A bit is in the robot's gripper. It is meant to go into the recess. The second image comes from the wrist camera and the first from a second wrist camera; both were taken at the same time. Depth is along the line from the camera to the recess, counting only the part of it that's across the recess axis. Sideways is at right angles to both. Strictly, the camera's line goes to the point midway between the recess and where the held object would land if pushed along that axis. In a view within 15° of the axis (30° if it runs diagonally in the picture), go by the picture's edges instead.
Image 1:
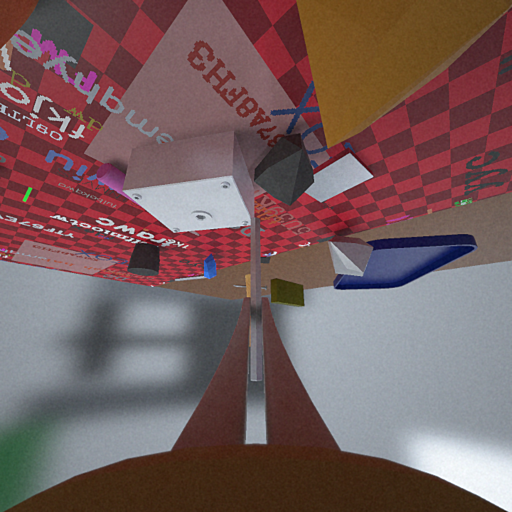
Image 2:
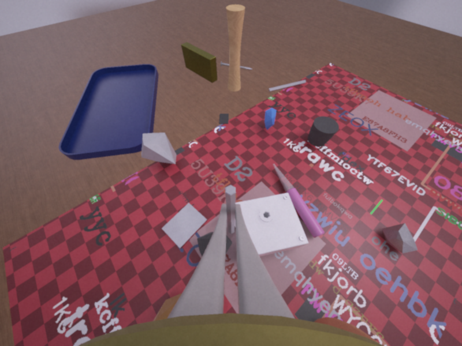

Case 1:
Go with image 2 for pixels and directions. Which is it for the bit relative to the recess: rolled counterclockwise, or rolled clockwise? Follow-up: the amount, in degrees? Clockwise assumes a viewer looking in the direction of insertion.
Can't tell exactly from this view: somewhere between 41 degrees clockwise and 0 degrees. A closer look or another angle would help.

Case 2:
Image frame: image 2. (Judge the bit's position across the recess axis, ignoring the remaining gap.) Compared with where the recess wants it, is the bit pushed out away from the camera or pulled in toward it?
Pulled in

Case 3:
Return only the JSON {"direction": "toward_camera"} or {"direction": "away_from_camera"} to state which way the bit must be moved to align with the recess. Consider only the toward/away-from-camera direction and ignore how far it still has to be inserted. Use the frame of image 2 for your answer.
{"direction": "away_from_camera"}

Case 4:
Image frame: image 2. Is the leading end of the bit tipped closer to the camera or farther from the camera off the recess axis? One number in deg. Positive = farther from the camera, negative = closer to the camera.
-1

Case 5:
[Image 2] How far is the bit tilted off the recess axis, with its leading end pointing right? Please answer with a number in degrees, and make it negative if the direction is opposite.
+1
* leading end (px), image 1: (255, 219)
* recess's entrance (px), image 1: (201, 217)
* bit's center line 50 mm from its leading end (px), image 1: (255, 306)
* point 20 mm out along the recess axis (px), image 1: (198, 245)
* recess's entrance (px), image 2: (266, 214)
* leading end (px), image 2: (231, 230)
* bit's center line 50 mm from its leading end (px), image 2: (231, 212)
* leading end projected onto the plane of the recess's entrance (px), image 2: (231, 233)
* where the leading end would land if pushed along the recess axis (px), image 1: (255, 202)
